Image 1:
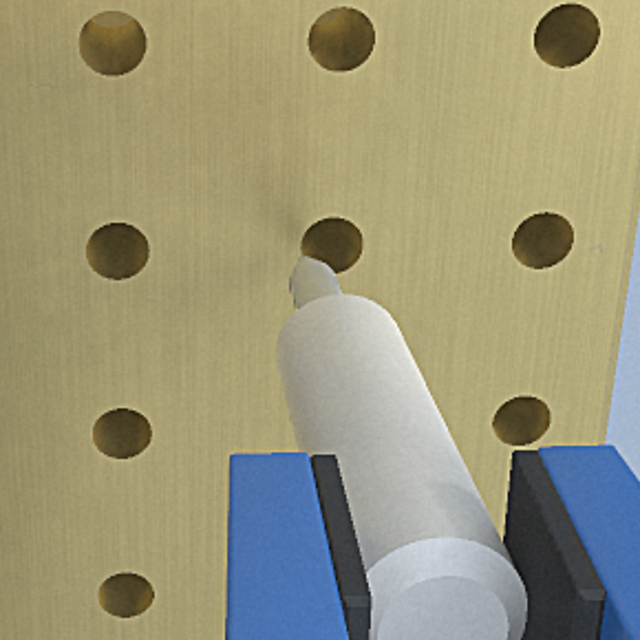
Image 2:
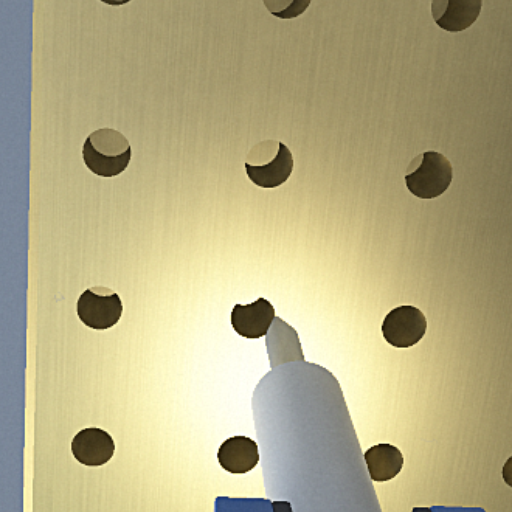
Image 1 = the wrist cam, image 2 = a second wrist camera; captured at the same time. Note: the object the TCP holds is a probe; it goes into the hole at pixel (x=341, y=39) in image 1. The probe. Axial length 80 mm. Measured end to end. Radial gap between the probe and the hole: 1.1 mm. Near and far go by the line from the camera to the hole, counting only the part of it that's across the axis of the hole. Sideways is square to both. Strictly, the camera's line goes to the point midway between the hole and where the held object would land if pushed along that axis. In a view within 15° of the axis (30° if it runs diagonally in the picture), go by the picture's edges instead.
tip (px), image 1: (302, 258)
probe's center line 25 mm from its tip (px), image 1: (332, 336)
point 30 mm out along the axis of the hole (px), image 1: (386, 131)
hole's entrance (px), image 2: (238, 454)
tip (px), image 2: (276, 317)
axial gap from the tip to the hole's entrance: 1.7 mm
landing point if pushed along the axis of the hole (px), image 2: (275, 314)
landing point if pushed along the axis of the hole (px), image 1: (301, 252)
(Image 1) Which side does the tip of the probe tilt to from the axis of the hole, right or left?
left
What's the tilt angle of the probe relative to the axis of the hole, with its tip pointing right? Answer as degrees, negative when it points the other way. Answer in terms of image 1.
-2
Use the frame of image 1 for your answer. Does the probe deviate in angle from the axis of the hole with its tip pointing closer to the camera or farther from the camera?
farther
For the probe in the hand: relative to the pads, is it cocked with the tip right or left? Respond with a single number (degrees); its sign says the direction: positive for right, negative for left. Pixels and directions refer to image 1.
-1
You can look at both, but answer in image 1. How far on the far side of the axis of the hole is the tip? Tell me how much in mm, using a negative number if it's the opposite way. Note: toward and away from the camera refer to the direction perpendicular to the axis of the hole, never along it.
24.6
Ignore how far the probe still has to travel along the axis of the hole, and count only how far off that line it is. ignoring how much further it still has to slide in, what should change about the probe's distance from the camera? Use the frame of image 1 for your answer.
make it closer
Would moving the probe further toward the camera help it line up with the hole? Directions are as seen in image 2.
No
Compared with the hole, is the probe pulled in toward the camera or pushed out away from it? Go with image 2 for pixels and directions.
Pulled in
